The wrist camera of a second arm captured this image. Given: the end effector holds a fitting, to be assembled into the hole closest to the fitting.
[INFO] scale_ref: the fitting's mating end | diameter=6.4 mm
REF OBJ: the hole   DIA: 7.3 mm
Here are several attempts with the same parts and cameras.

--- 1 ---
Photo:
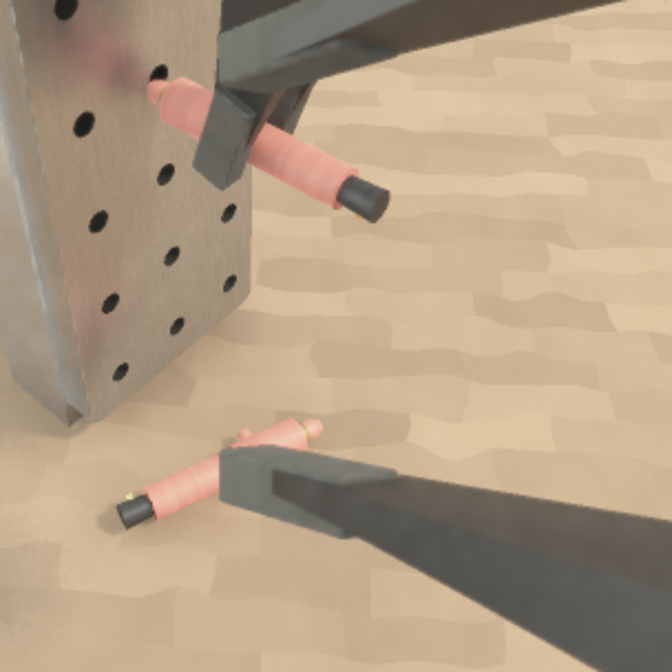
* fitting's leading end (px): (151, 88)
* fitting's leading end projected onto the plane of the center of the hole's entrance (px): (151, 87)

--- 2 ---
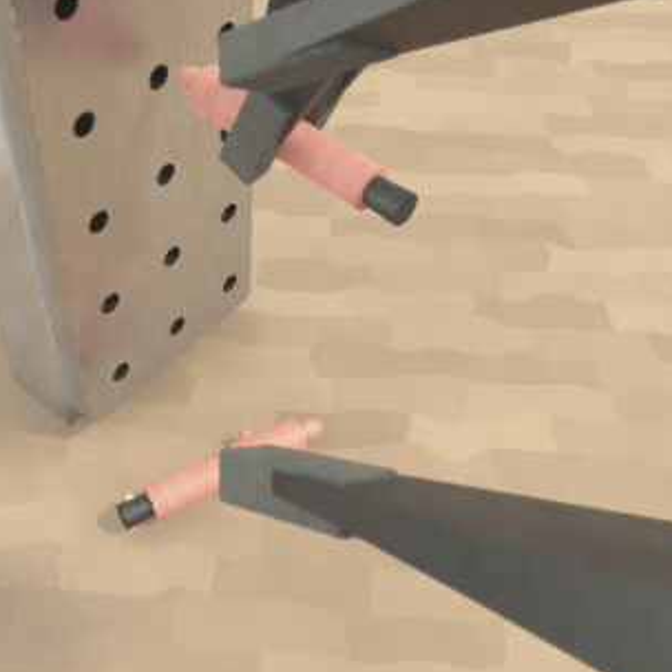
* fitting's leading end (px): (182, 74)
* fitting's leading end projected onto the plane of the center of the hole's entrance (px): (159, 62)

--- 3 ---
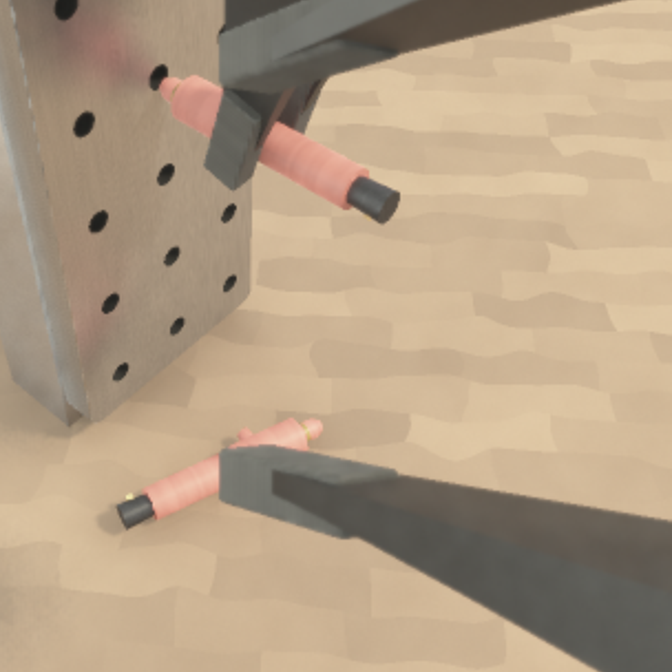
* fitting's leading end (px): (164, 85)
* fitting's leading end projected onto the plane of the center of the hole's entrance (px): (159, 82)

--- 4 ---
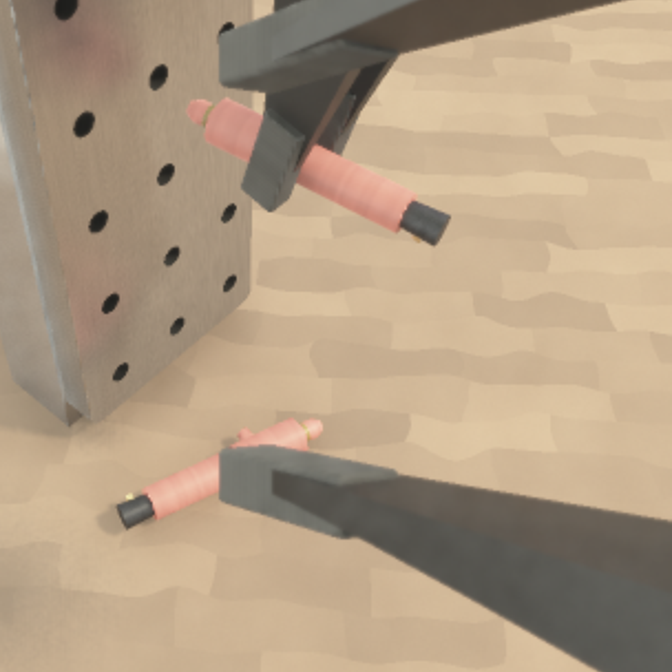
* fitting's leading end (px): (190, 107)
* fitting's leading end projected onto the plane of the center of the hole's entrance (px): (158, 89)

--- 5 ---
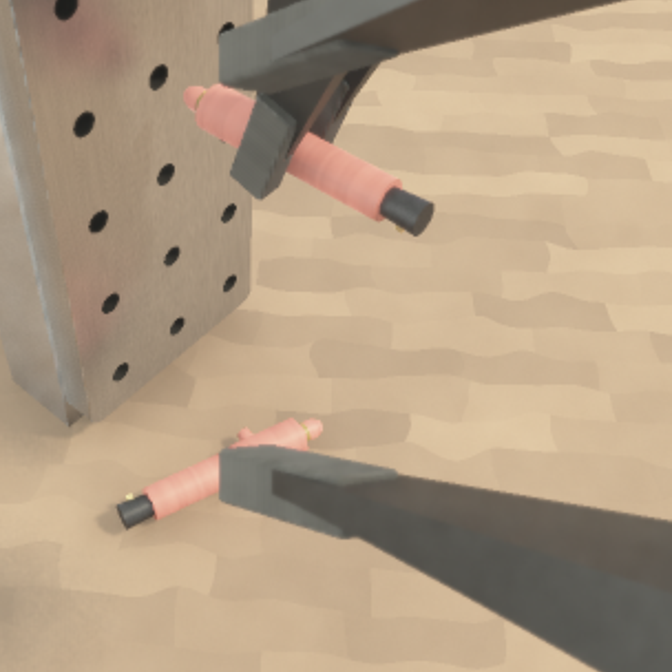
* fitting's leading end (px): (188, 94)
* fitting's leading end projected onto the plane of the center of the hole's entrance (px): (158, 77)

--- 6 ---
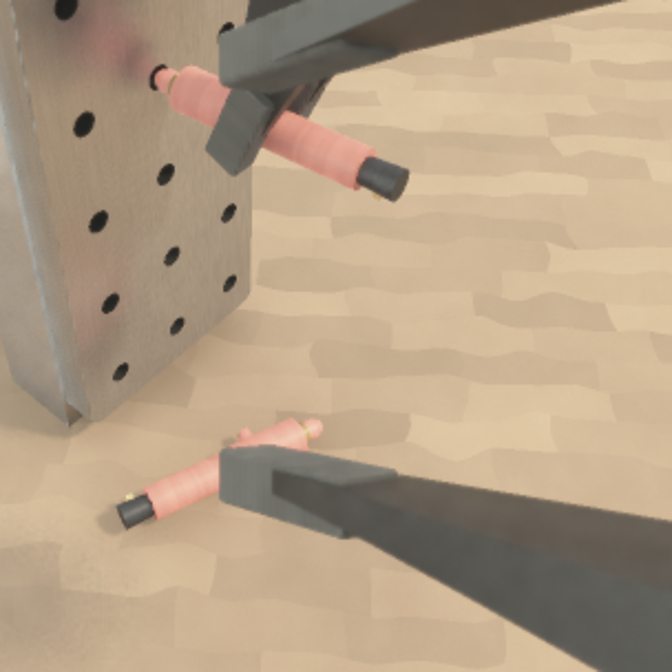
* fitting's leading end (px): (159, 77)
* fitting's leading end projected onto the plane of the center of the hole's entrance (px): (158, 76)

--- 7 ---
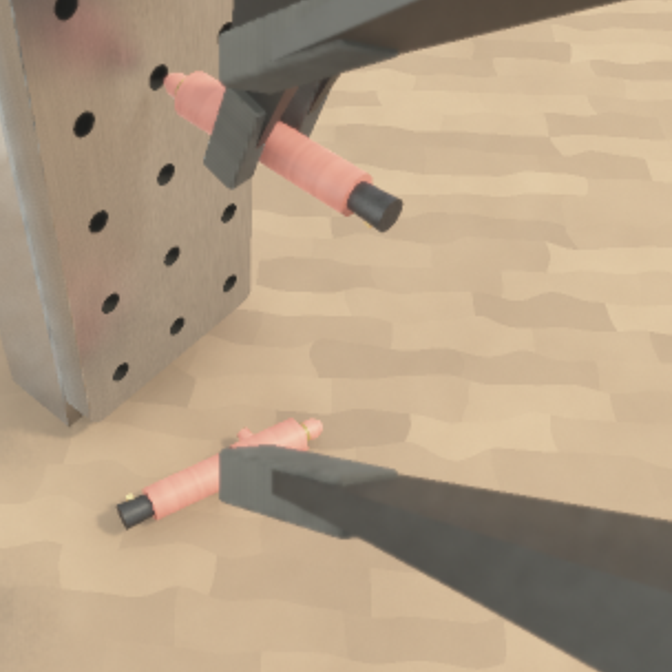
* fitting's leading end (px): (169, 80)
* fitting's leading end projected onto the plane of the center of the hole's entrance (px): (152, 71)

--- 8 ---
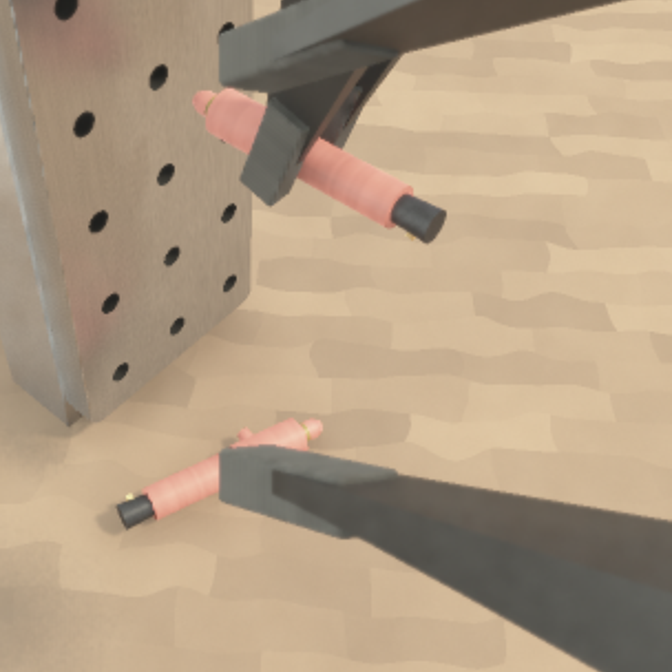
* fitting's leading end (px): (197, 98)
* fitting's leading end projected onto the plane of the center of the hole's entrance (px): (158, 77)
